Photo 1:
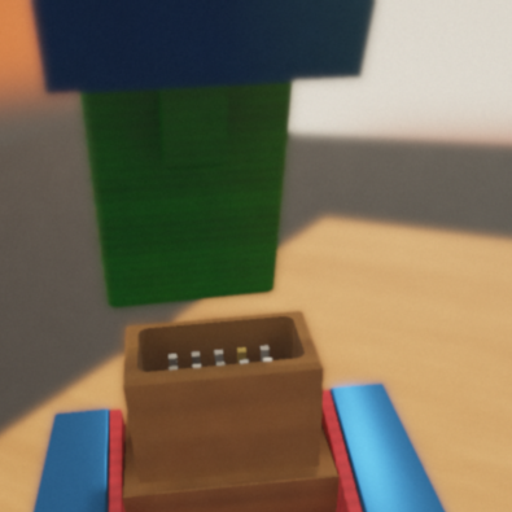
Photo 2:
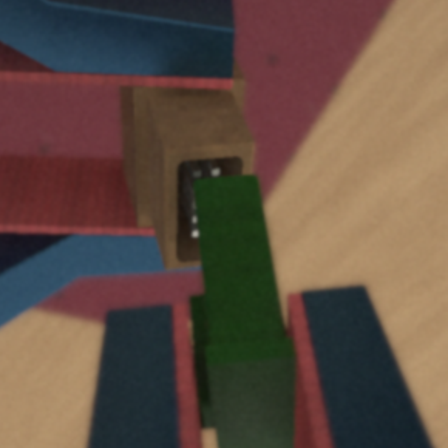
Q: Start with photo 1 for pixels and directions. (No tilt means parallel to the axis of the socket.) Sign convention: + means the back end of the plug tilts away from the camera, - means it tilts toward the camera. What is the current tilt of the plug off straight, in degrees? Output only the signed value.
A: -8
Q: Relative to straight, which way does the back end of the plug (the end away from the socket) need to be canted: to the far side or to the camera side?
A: Far side
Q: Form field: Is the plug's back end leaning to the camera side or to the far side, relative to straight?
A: The back end leans 8° to the camera side.
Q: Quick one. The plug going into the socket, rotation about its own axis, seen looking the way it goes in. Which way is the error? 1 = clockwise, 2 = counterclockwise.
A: 2
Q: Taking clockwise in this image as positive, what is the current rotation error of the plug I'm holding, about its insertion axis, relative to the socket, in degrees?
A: -7°
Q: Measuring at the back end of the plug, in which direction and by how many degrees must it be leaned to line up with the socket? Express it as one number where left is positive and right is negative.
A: +4°
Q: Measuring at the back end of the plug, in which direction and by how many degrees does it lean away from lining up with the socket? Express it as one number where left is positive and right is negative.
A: -4°
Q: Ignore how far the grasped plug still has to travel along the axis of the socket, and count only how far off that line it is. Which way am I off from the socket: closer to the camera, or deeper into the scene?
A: Deeper into the scene.
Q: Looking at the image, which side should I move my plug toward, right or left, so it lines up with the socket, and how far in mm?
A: Right, 2.2 mm
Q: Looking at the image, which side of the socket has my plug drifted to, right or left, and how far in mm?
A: Left, 2.2 mm
